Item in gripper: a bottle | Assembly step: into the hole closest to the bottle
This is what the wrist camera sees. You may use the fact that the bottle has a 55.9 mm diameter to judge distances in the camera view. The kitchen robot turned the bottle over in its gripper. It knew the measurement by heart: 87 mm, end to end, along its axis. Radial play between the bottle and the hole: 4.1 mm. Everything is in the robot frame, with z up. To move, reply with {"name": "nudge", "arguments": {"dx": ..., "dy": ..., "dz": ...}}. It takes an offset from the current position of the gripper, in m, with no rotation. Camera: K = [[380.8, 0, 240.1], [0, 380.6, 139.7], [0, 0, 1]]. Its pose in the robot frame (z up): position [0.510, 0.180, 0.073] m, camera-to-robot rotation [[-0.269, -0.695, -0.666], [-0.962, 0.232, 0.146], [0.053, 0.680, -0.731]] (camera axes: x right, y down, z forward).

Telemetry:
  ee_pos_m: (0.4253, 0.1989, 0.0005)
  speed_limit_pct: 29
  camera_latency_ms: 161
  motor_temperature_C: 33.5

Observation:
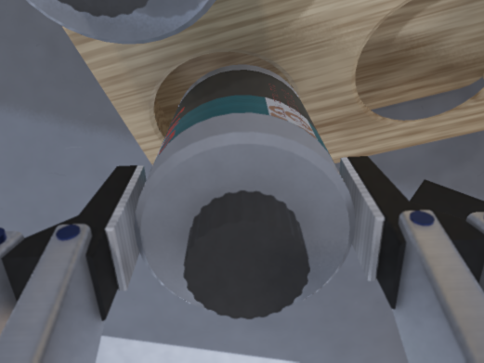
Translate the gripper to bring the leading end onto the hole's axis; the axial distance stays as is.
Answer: {"name": "nudge", "arguments": {"dx": 0.0010, "dy": 0.0060, "dz": 0.0000}}
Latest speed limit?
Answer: 29%
